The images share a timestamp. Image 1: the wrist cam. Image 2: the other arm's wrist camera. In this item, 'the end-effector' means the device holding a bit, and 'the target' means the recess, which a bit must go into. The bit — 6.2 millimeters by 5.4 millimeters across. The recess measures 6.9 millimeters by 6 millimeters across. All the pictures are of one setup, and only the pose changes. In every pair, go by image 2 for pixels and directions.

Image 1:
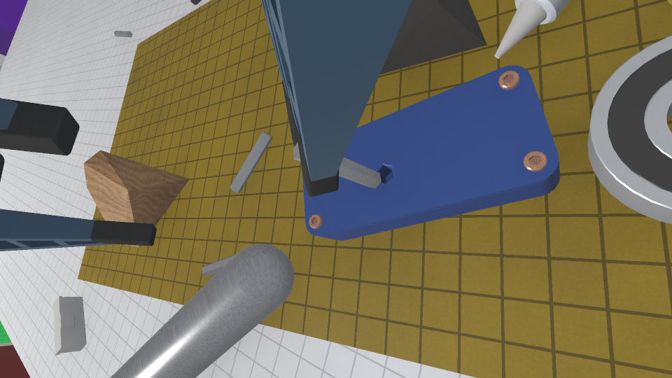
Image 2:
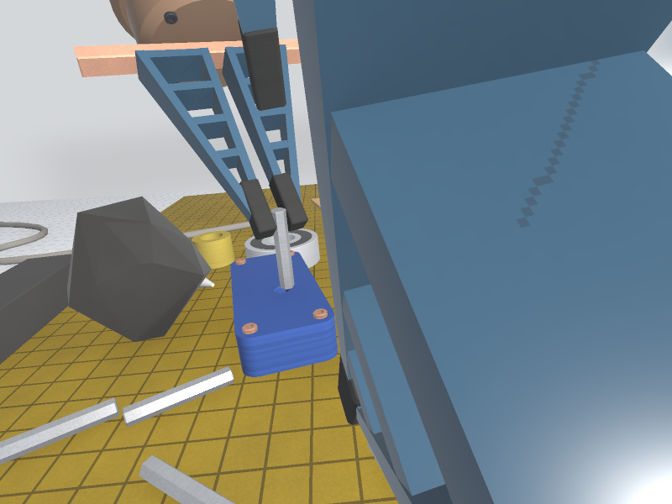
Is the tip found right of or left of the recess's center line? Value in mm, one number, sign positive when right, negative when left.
2.4

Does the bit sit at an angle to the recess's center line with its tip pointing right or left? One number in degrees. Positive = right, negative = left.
-1

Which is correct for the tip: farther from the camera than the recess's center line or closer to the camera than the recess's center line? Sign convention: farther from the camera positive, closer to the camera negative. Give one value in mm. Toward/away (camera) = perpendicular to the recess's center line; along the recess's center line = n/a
-2.7

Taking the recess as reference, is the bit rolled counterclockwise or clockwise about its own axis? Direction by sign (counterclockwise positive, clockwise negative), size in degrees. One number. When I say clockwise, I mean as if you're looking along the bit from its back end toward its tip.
3

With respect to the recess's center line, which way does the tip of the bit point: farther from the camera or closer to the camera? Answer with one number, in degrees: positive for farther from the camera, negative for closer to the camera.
6
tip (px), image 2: (287, 286)
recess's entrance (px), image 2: (282, 289)
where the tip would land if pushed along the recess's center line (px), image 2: (288, 291)

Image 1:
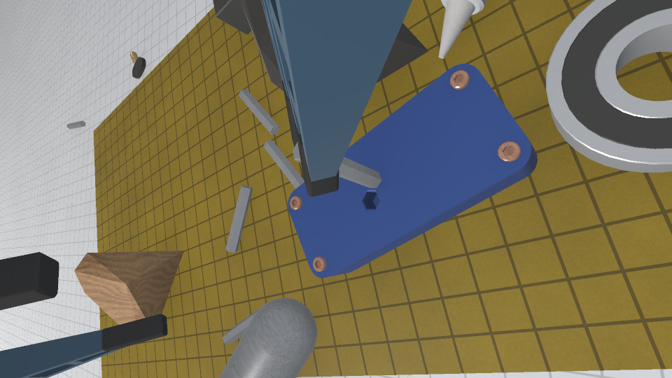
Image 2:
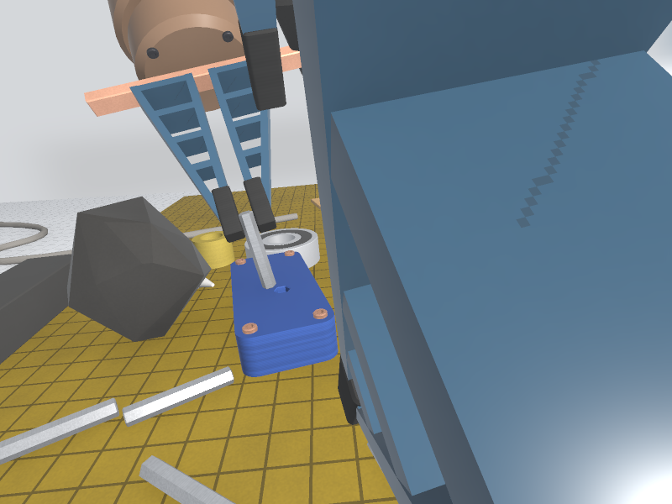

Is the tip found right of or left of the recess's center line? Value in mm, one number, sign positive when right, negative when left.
-5.2

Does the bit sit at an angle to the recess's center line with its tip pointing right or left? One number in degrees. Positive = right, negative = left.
9

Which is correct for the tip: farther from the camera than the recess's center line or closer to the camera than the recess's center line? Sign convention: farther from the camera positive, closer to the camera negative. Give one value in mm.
4.4

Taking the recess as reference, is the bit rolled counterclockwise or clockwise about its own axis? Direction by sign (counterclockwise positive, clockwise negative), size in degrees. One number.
-4

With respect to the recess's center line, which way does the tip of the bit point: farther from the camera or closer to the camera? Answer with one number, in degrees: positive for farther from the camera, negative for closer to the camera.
1
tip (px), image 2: (269, 286)
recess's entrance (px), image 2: (282, 289)
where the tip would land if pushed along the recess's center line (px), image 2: (269, 287)

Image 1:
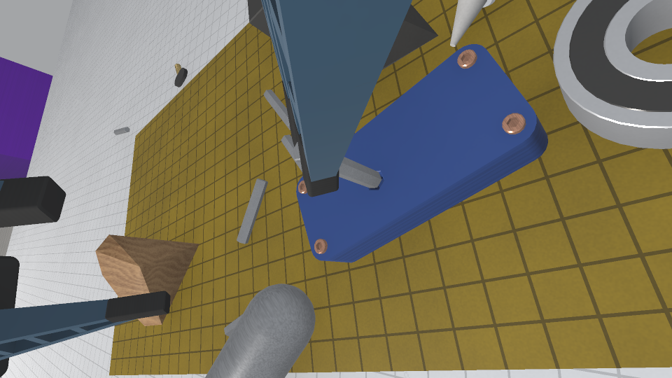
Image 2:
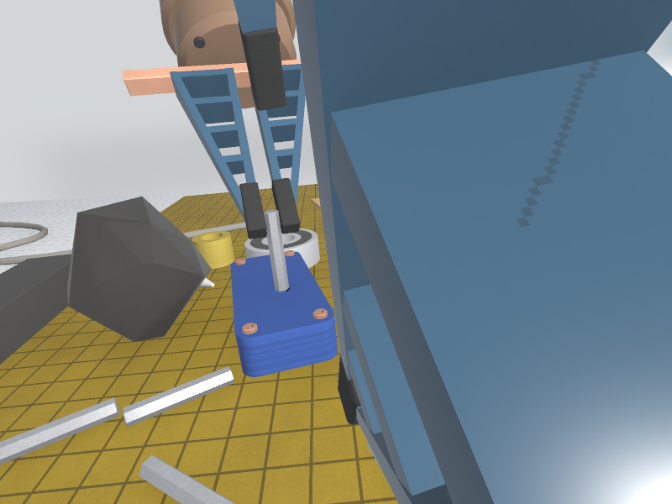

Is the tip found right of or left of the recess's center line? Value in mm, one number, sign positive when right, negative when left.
0.0

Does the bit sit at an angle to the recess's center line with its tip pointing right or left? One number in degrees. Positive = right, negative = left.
0

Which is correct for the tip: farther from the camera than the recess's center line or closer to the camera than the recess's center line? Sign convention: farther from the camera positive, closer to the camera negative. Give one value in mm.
0.0

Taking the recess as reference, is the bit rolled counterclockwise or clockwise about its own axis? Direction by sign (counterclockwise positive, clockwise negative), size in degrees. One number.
0

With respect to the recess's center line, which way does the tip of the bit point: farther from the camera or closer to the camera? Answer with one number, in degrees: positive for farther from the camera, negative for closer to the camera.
0
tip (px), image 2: (282, 289)
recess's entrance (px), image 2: (282, 289)
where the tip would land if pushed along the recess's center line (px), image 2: (282, 289)
